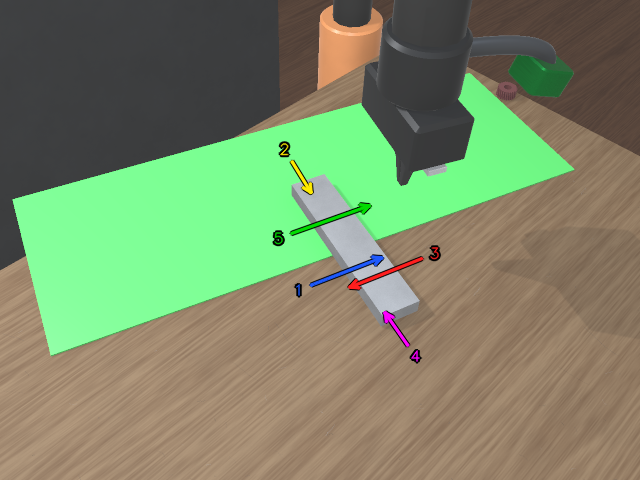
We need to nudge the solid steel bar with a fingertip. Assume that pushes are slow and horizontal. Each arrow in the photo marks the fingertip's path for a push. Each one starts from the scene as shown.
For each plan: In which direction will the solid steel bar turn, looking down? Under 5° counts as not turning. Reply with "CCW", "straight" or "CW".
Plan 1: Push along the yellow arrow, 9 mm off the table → straight
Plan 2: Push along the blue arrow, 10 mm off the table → CCW
